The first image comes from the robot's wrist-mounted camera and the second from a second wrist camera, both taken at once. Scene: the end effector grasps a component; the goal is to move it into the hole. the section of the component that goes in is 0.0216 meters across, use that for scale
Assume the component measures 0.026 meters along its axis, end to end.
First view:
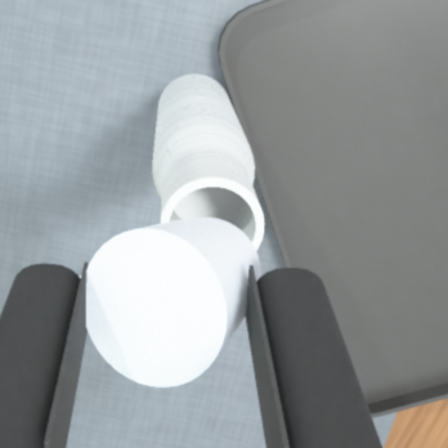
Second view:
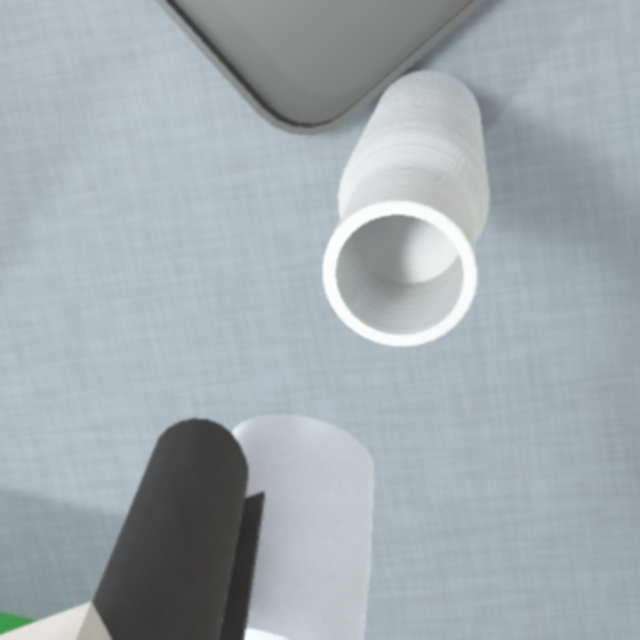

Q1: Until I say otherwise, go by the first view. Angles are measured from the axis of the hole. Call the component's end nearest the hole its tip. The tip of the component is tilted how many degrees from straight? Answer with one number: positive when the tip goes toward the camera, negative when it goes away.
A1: -17°
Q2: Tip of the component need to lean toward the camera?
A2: Yes
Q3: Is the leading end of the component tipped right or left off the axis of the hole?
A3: Right
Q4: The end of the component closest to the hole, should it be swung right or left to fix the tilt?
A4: It should be swung left.
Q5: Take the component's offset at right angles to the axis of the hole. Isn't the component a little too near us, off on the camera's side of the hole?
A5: Yes
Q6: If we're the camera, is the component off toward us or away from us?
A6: toward us
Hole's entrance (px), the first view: (212,227)
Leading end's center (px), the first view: (210,269)
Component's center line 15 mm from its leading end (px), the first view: (179,289)
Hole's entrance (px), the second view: (399,276)
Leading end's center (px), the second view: (300,458)
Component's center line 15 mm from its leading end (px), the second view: (275,571)
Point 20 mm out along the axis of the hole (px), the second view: (390,322)
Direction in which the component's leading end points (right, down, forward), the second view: [0.17, -0.67, 0.73]
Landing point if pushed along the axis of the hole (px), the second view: (345,314)
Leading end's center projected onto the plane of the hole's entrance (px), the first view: (199,184)
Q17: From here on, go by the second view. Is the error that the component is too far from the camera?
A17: Yes
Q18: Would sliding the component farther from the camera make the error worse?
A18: Yes
